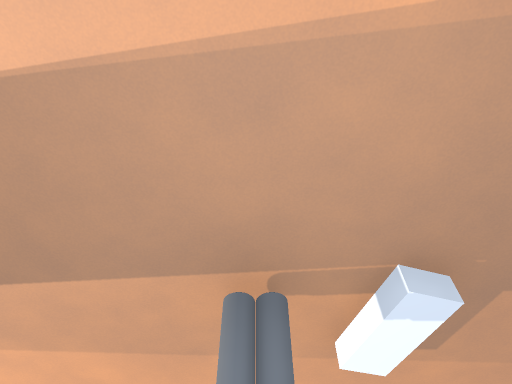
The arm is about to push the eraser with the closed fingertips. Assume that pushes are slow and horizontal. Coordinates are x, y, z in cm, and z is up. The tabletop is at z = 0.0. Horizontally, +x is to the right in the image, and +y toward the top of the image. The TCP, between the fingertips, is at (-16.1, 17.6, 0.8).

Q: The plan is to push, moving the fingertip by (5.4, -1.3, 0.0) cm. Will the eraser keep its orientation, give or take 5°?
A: No.

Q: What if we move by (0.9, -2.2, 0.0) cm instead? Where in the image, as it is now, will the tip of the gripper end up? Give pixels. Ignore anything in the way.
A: (278, 336)
